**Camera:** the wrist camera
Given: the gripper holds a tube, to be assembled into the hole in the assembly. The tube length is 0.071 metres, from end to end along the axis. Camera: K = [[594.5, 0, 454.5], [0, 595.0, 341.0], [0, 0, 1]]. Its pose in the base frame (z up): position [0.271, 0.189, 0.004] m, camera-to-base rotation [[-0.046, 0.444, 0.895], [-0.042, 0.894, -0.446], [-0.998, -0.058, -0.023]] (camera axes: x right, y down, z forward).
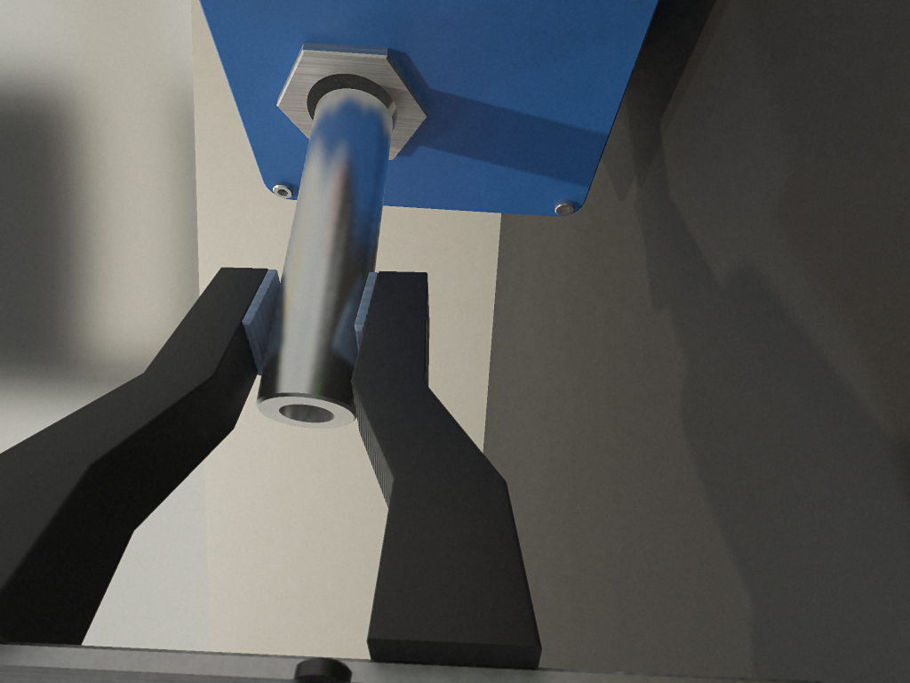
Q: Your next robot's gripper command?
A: It's lined up and straight, so guide it straight in.
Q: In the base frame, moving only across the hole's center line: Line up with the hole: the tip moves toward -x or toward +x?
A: +x
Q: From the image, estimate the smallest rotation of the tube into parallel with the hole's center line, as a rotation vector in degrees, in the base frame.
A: [0, 0, 0]
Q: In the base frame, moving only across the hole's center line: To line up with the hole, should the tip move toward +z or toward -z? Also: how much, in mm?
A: +z, 1 mm
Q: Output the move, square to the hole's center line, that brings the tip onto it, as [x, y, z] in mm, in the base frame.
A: [0.6, 0.0, 0.8]
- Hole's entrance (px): [352, 111]
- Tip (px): [354, 120]
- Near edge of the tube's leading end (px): [359, 90]
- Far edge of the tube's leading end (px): [349, 147]
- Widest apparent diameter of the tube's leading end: 79 px
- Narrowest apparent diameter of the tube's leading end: 57 px
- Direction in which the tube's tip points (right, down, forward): [0.04, -0.89, 0.45]
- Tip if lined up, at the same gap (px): [350, 122]
